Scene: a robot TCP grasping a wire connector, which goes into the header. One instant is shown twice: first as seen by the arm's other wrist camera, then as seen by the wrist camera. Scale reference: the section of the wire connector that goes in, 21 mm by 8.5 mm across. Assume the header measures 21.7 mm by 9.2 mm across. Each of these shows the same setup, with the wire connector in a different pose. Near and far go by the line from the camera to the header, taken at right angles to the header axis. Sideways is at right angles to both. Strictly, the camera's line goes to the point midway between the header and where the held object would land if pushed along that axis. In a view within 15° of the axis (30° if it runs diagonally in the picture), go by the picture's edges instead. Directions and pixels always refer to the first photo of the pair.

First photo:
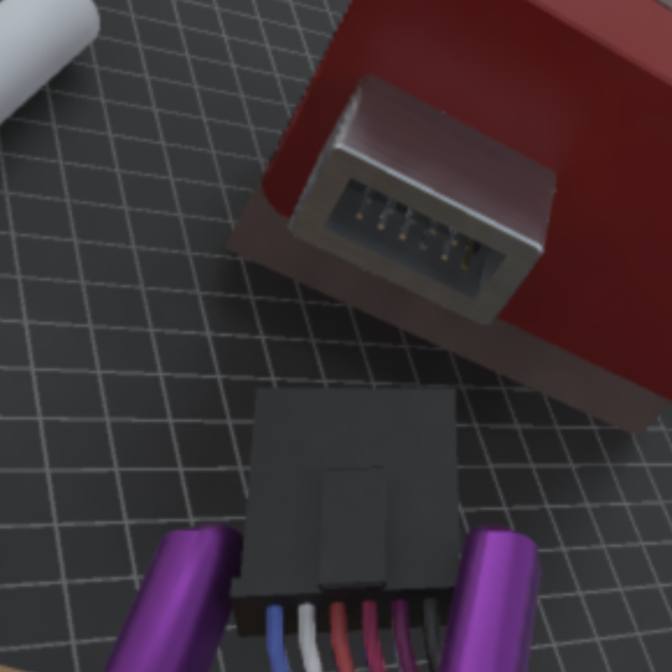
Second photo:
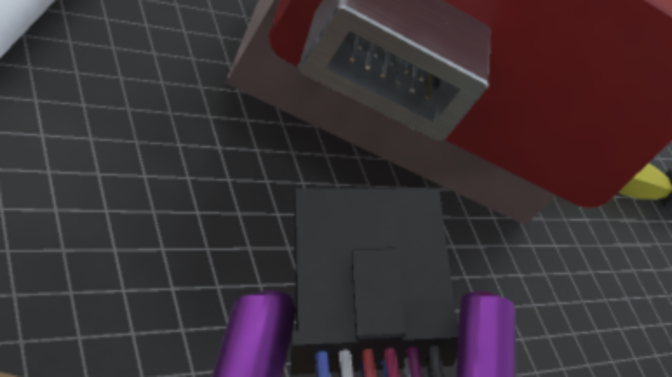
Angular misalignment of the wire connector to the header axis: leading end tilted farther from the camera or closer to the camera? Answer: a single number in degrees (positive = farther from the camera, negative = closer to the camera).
-7
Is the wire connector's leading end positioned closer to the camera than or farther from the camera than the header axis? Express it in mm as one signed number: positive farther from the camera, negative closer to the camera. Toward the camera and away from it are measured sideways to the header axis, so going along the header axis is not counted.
+2.4
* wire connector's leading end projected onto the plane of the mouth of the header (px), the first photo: (408, 254)

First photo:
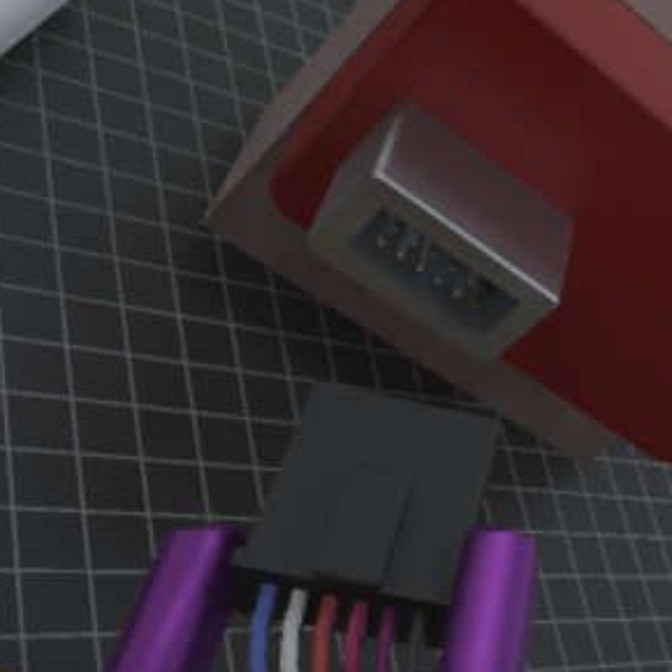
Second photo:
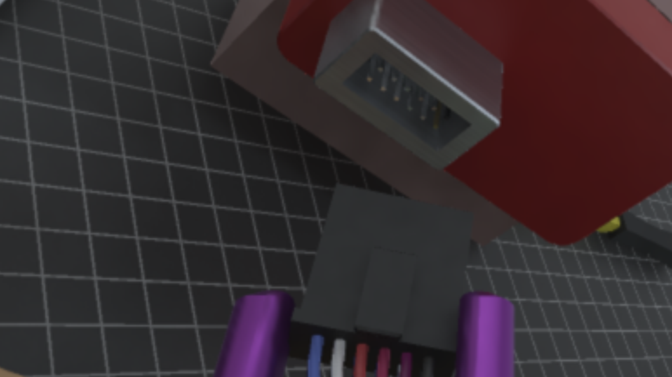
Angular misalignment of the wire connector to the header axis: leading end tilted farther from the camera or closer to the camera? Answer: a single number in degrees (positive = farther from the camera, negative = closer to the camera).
-3
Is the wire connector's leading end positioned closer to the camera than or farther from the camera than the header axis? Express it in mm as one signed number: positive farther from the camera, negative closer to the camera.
+0.8
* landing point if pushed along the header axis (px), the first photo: (448, 285)

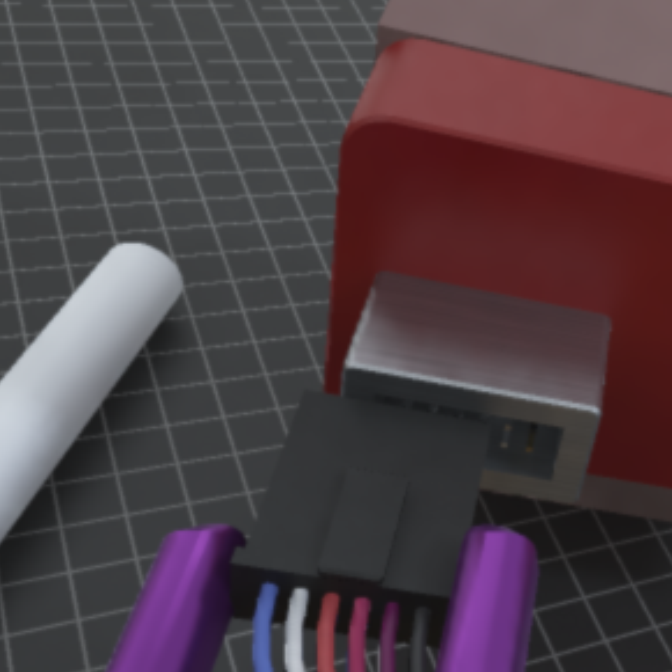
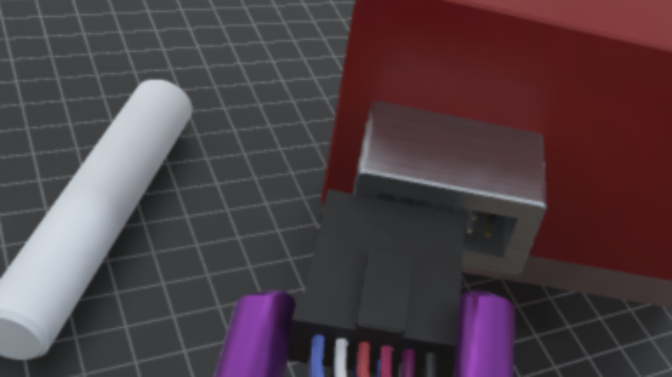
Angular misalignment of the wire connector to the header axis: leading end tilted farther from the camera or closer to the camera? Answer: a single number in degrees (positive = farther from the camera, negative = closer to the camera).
-1
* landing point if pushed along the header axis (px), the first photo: (397, 428)

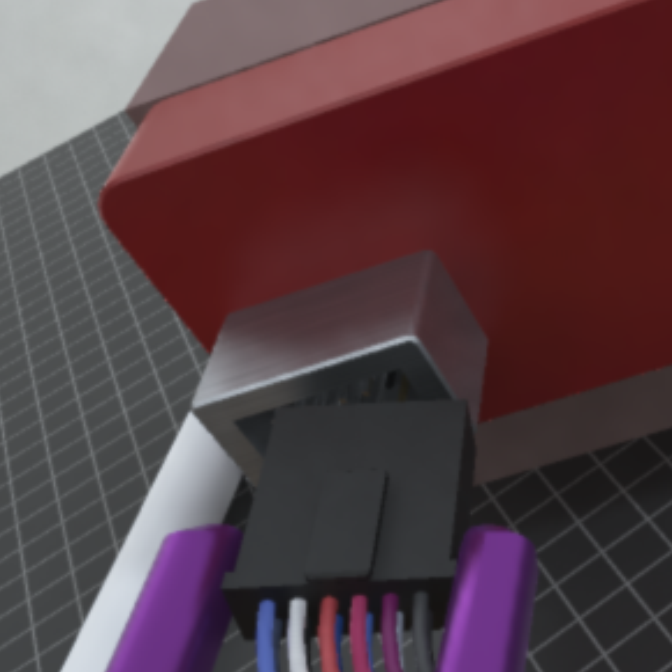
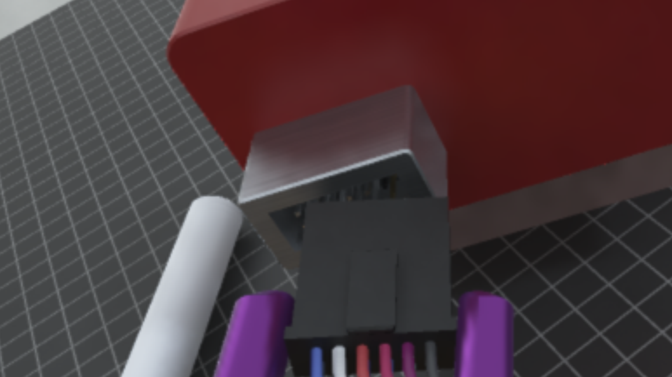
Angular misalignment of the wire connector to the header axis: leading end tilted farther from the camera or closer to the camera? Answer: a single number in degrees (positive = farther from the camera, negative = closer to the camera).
-4
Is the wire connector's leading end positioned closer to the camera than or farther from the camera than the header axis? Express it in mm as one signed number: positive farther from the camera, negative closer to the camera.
-4.0
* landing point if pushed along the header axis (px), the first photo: (384, 406)

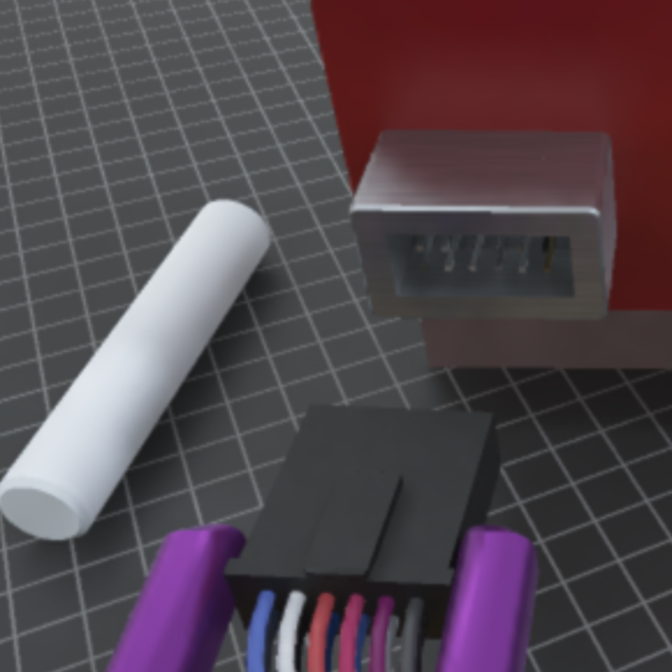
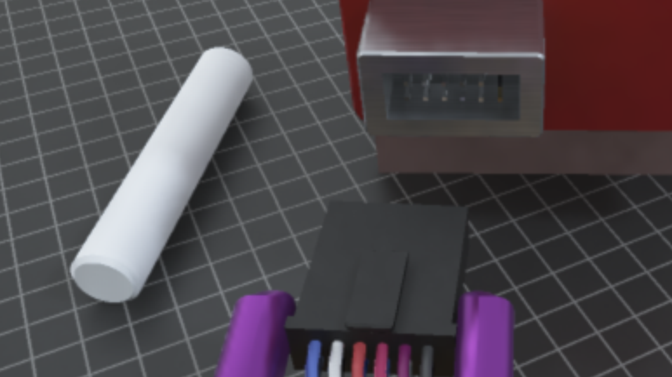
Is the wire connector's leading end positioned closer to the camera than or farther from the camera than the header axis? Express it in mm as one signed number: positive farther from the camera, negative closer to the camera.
+13.9
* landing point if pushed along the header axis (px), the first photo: (433, 343)

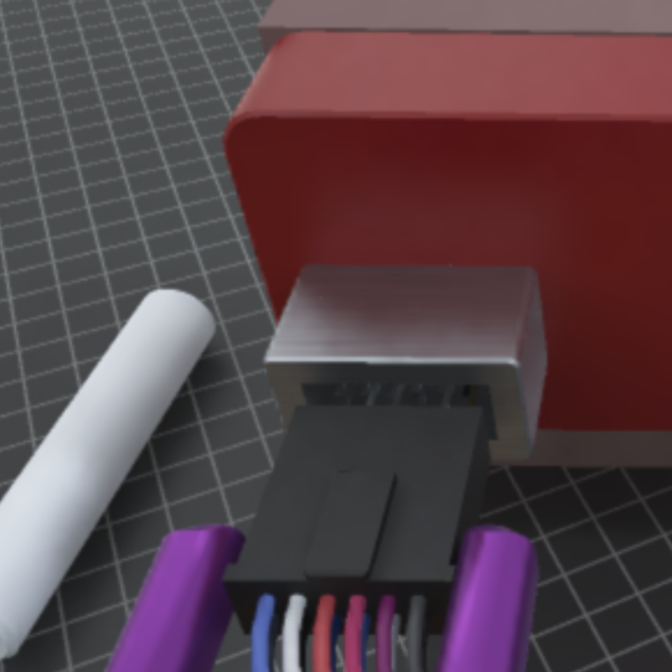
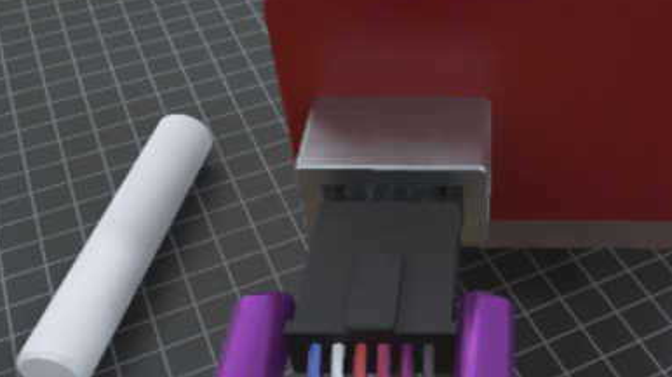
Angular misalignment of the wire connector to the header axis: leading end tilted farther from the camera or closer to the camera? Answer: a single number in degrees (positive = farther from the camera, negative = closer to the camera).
0
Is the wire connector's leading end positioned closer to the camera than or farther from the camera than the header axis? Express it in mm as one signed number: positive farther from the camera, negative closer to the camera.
0.0
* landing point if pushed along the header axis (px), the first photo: (401, 412)
